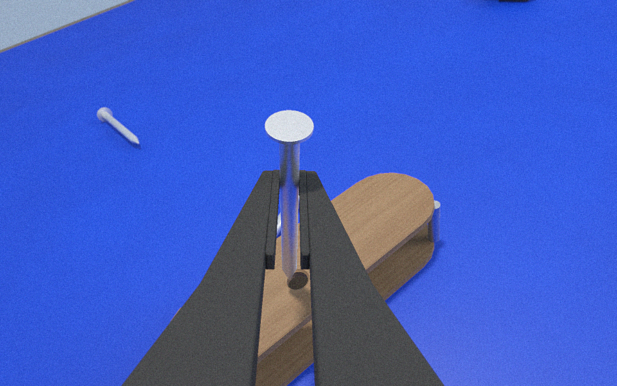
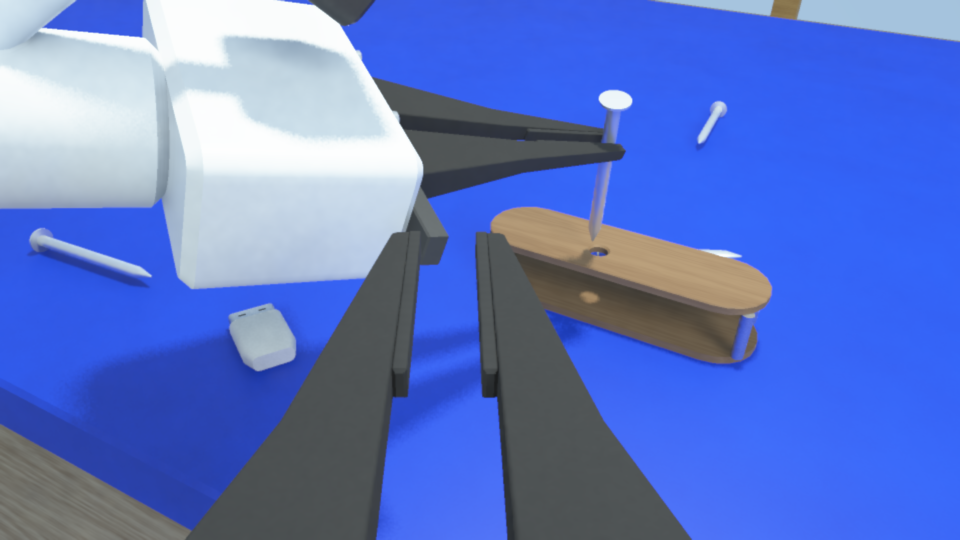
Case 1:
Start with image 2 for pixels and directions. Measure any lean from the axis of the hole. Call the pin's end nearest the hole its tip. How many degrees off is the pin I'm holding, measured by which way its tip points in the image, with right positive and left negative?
-2°
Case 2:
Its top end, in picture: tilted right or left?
right
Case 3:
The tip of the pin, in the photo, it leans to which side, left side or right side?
left
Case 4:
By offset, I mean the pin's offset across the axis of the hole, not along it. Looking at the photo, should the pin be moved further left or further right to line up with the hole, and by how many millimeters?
Further right, 3 mm
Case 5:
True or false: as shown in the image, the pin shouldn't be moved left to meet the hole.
True
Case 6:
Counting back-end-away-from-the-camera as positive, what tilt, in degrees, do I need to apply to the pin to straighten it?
14 degrees
